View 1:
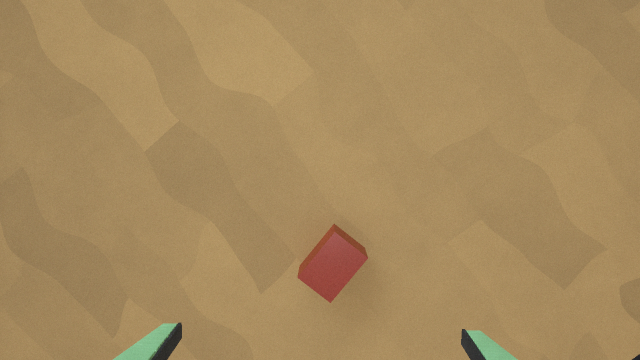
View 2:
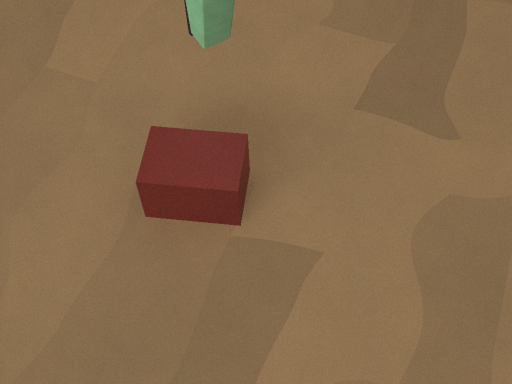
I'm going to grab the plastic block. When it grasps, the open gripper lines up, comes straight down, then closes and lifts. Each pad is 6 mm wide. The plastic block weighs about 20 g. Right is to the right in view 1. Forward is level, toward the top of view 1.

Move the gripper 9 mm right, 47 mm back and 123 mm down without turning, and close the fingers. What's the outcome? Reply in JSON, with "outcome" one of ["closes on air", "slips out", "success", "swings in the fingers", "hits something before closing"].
{"outcome": "closes on air"}
